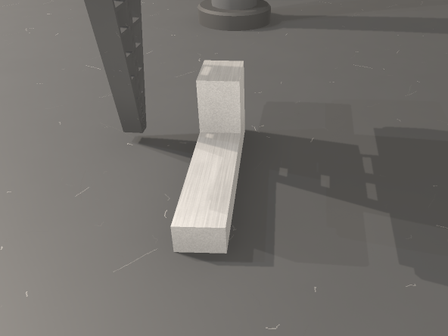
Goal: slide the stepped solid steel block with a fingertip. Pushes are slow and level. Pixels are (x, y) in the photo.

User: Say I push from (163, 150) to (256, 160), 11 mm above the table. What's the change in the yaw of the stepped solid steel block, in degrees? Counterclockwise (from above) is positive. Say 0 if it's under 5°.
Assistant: 37
